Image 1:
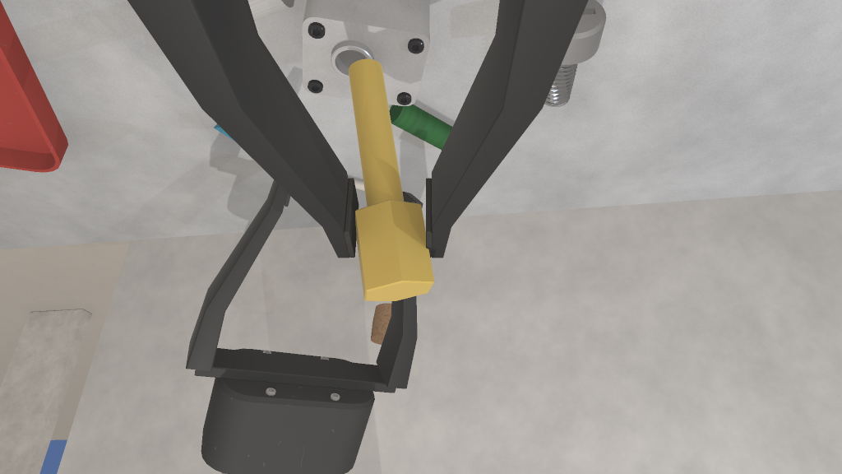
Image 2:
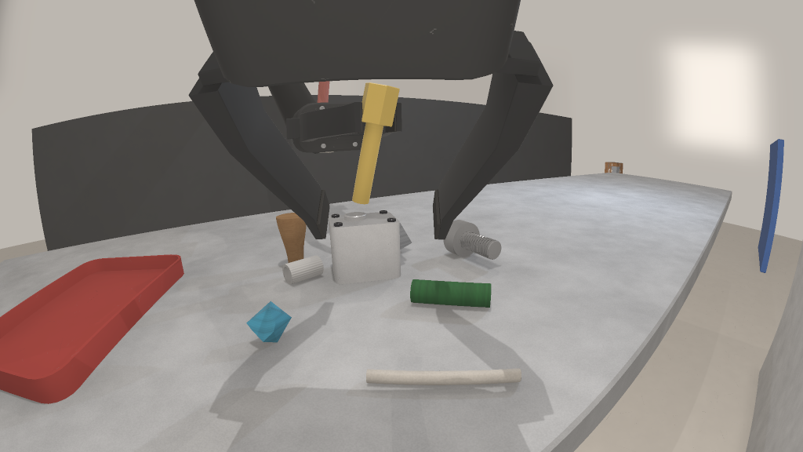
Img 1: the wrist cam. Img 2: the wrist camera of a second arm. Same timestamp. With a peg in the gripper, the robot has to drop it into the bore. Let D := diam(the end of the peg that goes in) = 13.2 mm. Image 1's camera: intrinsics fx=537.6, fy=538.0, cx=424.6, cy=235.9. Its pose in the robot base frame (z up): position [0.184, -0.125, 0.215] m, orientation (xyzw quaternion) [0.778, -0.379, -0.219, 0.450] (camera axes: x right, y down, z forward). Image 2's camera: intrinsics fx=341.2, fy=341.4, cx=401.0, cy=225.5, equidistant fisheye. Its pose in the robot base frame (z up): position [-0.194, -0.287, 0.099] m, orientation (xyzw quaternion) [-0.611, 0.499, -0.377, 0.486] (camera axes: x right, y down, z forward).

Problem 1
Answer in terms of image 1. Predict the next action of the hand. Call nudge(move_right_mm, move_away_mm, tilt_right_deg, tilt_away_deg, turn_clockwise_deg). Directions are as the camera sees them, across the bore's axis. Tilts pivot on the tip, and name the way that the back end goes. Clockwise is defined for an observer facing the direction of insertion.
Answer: nudge(-5.4, 5.6, -11, -9, 0)
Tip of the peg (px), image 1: (365, 70)
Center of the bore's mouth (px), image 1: (352, 63)
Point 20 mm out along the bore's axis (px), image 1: (348, 100)
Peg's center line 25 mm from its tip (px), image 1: (373, 125)
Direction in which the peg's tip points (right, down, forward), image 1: [-0.16, -0.93, 0.32]
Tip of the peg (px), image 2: (360, 201)
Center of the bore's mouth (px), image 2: (355, 214)
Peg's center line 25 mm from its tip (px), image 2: (366, 170)
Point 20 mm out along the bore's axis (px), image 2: (353, 188)
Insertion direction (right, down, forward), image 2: [0.02, 0.97, 0.24]
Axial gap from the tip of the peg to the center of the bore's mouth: 0.0086 m
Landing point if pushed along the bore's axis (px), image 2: (361, 212)
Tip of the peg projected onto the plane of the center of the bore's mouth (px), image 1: (366, 54)
